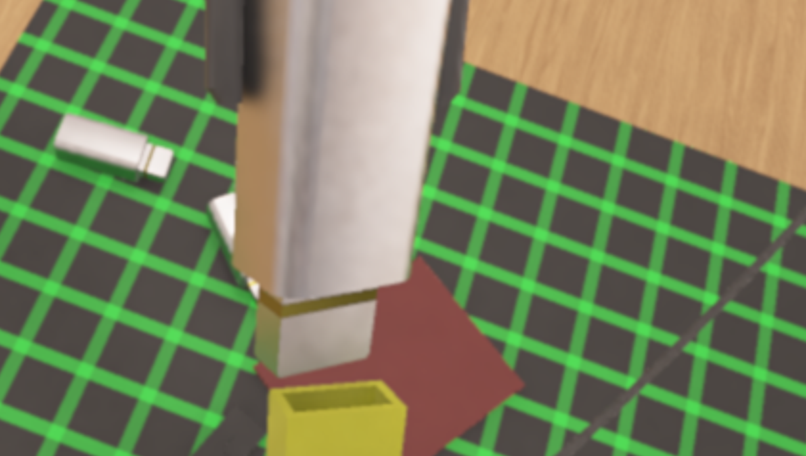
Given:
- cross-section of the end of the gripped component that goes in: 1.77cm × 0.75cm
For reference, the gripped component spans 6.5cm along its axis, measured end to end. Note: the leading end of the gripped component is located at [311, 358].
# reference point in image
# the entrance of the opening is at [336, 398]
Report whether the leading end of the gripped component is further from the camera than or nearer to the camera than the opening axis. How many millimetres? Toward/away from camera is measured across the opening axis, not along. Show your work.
Tip at [311, 358], opening at [336, 398]
Gap along the axis ≈ 9.0 mm
Pushed straight in, it lands at [308, 406]
Its miss has a component of 10.5 px nearer to the camera
Scale that way ≈ 2.54 px/mm
Offset = 10.5 / 2.54 = 4.1 mm
So: 4.1 mm nearer
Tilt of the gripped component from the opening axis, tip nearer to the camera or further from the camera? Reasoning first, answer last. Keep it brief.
If it were straight, the gripped component would be seen about 67° from end-on
It's seen about 62° from end-on
Its tail end leans 67 - 62 = 5° nearer to the camera, so its tip points further from the camera
So: Further
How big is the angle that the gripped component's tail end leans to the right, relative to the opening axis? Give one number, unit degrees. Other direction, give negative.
2
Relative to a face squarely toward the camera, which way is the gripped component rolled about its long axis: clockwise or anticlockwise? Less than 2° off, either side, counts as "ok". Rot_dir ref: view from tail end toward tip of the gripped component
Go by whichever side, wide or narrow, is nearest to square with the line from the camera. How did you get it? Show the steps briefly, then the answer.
Across its tip, its midline runs from [267, 367] to [353, 348]
Square to the camera, that would run from [261, 353] to [362, 363]
So it's rolled about 35° anticlockwise
So: Anticlockwise
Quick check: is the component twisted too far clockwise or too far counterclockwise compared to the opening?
counterclockwise
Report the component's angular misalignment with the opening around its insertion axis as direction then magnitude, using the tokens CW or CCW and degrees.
CCW 15
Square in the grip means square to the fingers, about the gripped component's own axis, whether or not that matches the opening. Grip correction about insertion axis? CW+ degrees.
+18°
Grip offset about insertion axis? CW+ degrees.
-18°
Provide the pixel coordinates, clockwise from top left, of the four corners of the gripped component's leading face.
[257, 358], [341, 340], [365, 357], [278, 377]
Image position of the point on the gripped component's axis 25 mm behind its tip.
[325, 212]
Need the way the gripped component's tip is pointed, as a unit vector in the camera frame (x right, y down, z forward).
[-0.04, 0.89, 0.45]
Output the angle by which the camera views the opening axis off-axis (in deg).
64
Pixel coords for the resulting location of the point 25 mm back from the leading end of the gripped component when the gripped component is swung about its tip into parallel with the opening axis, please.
[321, 209]
